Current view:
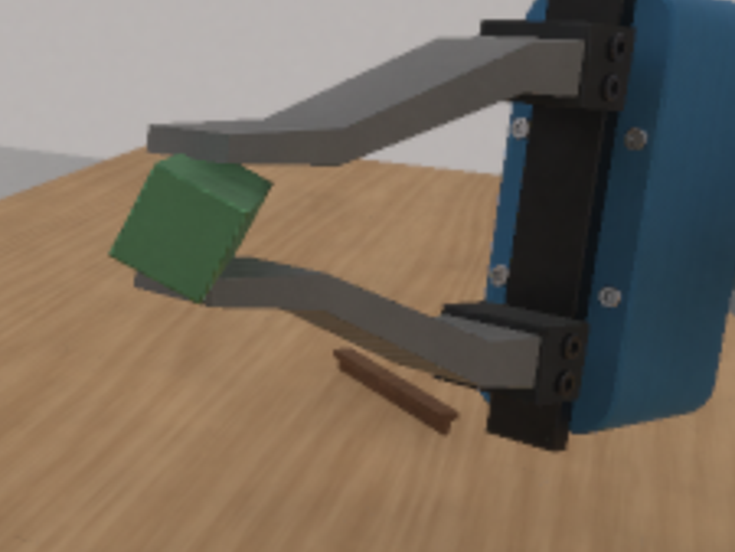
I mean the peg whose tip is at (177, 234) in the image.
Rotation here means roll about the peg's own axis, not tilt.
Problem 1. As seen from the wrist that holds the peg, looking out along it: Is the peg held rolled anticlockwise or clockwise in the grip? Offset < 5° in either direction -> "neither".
anticlockwise
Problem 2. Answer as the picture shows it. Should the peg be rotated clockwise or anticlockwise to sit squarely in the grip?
anticlockwise
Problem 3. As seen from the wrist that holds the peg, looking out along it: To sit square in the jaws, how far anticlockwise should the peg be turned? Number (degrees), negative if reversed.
-22
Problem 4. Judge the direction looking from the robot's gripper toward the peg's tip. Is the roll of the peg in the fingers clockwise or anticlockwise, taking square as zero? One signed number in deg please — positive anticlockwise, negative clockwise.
22
